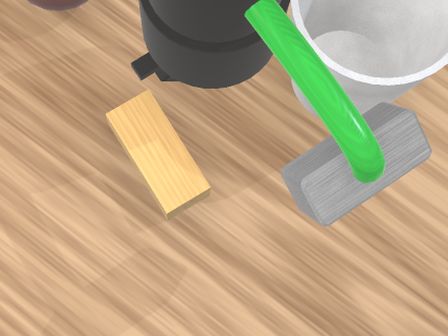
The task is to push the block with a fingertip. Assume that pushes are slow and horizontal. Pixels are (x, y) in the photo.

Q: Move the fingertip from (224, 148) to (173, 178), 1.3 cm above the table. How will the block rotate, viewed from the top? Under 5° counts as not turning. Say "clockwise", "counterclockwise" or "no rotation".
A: clockwise

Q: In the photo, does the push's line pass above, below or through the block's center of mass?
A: Below it

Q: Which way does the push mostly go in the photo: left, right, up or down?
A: left
